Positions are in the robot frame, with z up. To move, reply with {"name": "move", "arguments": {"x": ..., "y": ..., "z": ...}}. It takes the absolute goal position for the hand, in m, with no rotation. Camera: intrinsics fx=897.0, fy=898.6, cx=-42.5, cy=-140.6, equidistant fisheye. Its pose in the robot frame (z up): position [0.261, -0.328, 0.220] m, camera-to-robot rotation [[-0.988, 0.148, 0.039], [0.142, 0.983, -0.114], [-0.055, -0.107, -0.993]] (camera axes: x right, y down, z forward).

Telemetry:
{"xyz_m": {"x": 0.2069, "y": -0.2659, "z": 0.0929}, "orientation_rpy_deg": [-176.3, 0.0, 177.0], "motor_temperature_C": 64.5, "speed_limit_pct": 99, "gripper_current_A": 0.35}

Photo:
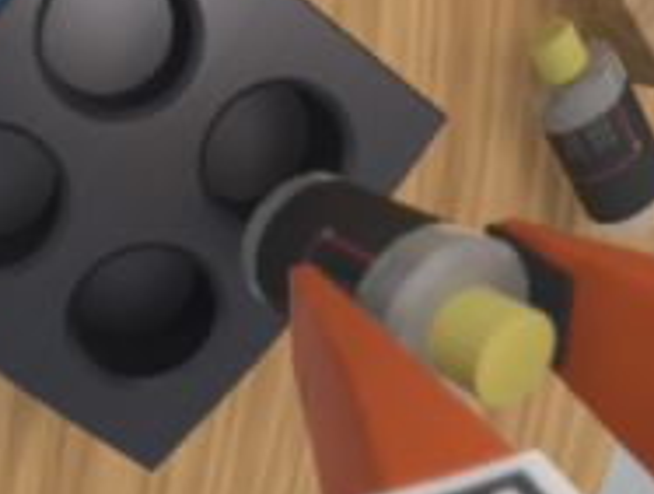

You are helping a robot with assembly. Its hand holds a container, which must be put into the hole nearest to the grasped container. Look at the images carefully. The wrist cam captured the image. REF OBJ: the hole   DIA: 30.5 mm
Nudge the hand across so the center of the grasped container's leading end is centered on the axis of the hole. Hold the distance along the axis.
{"name": "move", "arguments": {"x": 0.2061, "y": -0.2788, "z": 0.0929}}

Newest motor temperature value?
64.5 C

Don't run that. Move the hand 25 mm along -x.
{"name": "move", "arguments": {"x": 0.1819, "y": -0.2659, "z": 0.0929}}
